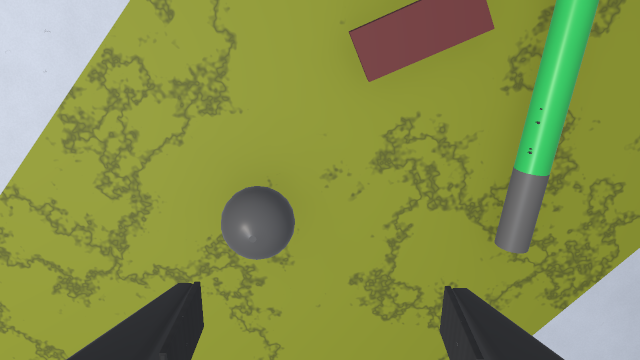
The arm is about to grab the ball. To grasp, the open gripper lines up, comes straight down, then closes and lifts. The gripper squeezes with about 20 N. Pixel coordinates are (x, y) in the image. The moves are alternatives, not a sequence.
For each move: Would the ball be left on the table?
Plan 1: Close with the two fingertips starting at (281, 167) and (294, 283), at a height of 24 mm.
Yes
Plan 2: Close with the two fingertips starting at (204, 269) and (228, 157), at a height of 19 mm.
Yes
